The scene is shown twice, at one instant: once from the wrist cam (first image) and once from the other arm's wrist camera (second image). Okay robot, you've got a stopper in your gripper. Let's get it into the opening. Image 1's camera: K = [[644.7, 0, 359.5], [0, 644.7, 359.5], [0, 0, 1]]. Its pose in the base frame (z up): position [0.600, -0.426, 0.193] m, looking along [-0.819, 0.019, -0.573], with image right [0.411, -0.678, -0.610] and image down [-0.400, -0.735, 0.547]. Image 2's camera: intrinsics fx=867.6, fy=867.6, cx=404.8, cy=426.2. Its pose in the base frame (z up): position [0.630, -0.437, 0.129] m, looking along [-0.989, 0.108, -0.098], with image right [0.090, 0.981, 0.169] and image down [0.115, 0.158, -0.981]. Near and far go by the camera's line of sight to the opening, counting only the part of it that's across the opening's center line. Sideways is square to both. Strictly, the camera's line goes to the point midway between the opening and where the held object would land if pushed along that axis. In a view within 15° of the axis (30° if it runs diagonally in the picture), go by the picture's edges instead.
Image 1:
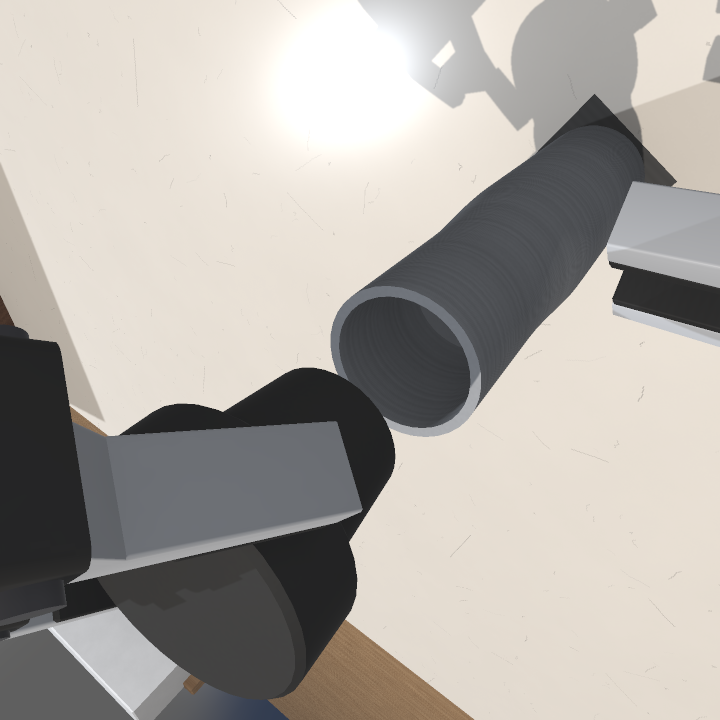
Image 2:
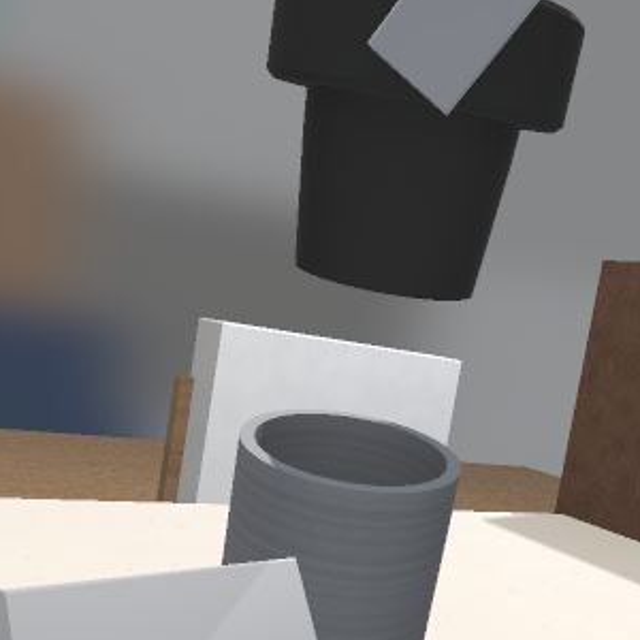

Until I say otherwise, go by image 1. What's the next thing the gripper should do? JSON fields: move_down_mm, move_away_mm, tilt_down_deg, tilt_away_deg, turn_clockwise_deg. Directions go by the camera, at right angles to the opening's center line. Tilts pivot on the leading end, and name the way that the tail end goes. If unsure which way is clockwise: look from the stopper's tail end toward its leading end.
{"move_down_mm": 0.3, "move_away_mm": -0.2, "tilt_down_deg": 0, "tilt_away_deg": 1, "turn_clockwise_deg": 0}
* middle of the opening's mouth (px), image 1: x=401, y=365
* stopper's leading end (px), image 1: x=329, y=433
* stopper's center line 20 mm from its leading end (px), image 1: x=260, y=501
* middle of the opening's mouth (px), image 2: x=352, y=446
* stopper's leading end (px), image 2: x=384, y=278
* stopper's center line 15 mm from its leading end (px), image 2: x=402, y=175
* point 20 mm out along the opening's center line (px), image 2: x=373, y=324
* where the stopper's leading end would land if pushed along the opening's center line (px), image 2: x=353, y=446
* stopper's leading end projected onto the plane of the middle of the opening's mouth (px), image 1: x=399, y=364

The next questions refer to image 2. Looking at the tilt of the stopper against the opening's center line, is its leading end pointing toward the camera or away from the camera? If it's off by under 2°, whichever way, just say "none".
none

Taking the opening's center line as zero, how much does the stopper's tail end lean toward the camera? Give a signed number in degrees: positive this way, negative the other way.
+1
